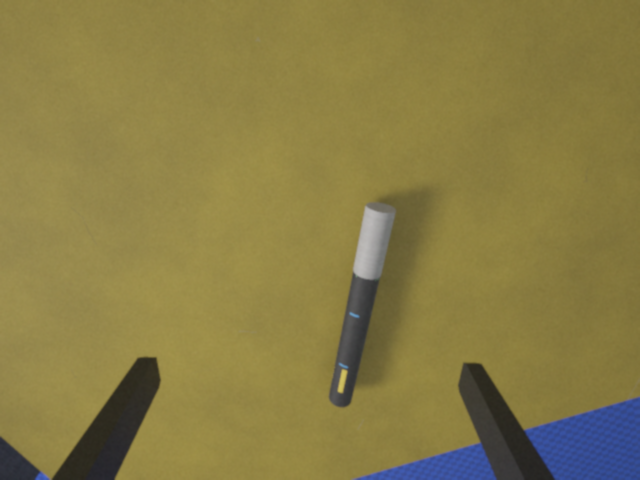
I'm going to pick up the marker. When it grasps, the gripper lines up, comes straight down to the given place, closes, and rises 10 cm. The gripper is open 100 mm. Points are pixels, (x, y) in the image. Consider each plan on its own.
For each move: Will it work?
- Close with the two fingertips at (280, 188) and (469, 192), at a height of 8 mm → No.
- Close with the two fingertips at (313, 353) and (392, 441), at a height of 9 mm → No.
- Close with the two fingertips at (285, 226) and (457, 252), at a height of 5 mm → Yes.
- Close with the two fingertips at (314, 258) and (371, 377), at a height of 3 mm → Yes.
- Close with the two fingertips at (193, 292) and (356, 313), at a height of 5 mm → No.
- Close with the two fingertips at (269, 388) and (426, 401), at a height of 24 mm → No.
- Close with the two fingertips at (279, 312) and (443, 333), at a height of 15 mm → No.
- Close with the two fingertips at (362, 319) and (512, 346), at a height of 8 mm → No.
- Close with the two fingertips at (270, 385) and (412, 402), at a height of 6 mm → Yes.
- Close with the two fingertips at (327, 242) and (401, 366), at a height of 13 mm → No.
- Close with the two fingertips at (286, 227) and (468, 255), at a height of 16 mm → No.
